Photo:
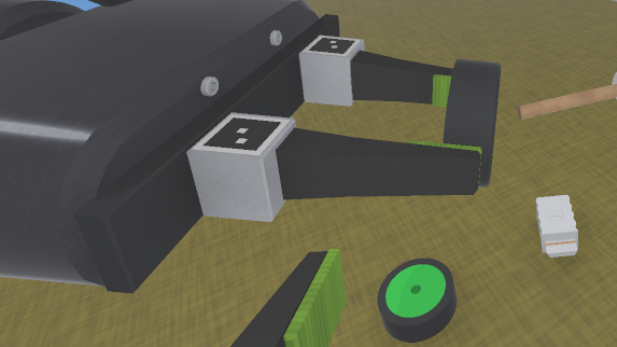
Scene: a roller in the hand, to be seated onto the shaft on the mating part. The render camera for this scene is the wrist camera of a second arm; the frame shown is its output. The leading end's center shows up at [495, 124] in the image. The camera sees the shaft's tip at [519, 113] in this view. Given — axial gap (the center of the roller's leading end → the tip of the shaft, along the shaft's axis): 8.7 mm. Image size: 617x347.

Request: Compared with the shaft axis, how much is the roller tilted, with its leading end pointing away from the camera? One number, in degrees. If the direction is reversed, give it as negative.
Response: -10
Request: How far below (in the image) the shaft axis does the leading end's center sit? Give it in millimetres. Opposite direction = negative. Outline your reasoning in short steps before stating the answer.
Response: Leading end at [495, 124], shaft at [519, 113]
Gap along the axis ≈ 8.7 mm
Pushed straight on, it lands at [522, 117]
Its miss has a component of 5.3 px down in the image
Scale that way ≈ 3.21 px/mm
Offset = 5.3 / 3.21 = 1.7 mm
So: +1.7
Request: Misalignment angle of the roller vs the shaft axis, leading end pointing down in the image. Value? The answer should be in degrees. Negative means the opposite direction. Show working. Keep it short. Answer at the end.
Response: Leading end at [495, 124]
10 mm back along its center line: [462, 121]
If it were straight, that would be at [463, 131]
The difference has a component of 10.6 px up in the image
At about 3.32 px/mm, that's 10.6 / 3.32 = 3.2 mm
Its back end leans asin(3.2 / 10) = 19° that way, so its leading end points down in the image
So: +19
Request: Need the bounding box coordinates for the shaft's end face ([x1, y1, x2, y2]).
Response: [517, 106, 521, 119]
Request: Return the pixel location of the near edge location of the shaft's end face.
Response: [520, 112]
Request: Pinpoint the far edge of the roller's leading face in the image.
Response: [495, 127]
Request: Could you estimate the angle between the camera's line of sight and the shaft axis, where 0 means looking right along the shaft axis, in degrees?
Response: 76 deg
